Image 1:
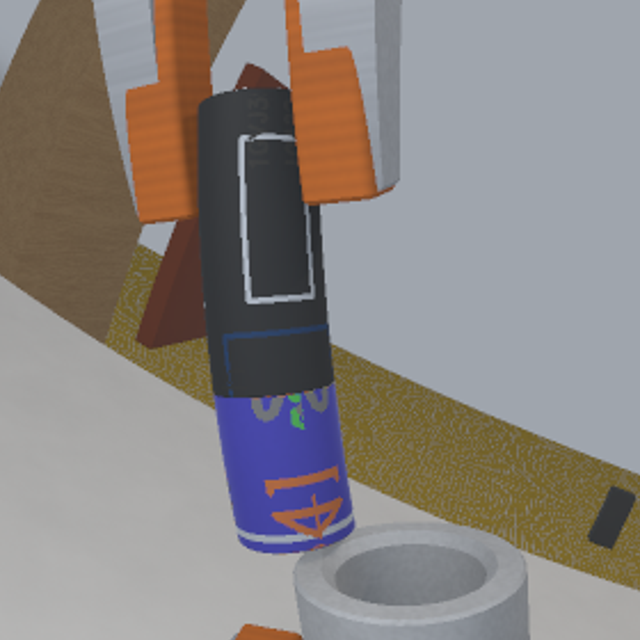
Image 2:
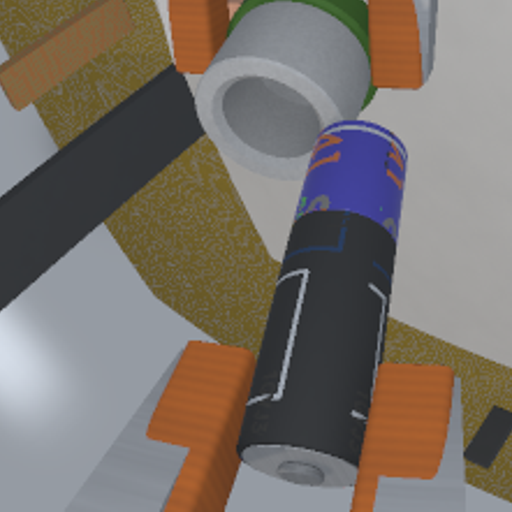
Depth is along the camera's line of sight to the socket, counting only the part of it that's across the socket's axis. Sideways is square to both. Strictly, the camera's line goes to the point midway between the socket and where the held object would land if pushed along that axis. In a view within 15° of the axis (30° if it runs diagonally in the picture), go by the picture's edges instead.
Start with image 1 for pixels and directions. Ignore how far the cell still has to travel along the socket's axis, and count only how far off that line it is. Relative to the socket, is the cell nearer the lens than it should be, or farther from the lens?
Farther

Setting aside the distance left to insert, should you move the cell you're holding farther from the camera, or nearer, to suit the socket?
Nearer

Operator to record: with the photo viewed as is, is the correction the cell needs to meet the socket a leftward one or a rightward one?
Rightward

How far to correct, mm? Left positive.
-12.4 mm

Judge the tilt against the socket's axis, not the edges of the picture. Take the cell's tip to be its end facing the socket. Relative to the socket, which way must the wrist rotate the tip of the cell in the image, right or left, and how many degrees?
Left, 4 degrees

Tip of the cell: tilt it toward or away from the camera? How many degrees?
Away, 3°
